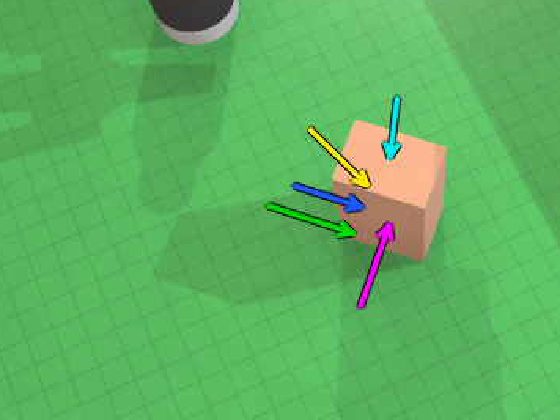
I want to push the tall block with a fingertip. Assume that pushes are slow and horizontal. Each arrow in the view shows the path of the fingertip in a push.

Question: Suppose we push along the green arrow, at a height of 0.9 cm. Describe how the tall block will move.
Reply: It slides, and turns counterclockwise by about 15° (seen from above).
